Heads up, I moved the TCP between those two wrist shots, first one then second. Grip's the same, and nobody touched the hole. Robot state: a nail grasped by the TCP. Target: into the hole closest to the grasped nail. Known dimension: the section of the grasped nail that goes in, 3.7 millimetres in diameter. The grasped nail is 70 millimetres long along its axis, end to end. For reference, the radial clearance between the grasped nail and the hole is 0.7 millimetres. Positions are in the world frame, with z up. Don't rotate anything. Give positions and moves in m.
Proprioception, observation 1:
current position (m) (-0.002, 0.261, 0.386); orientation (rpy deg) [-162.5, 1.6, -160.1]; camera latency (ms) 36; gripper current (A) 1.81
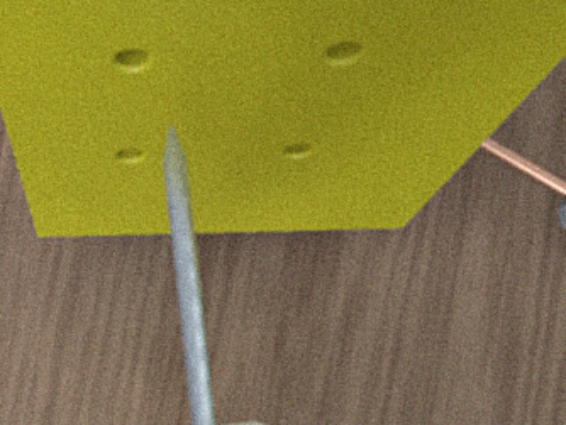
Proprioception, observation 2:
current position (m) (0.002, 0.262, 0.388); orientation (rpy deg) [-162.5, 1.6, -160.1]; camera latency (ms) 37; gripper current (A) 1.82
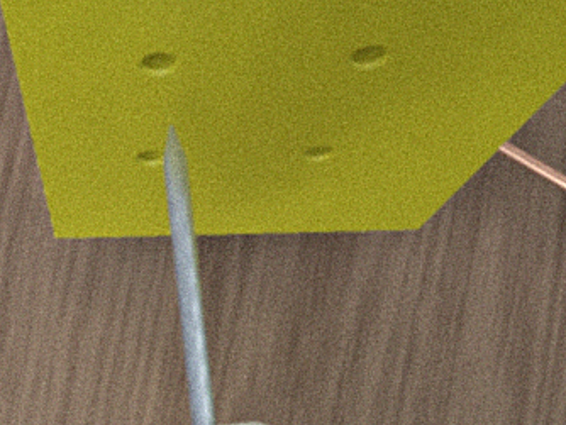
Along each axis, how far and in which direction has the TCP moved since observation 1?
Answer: (0.004, 0.001, 0.002)
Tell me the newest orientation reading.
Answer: [-162.5, 1.6, -160.1]
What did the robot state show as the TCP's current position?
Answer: (0.002, 0.262, 0.388)
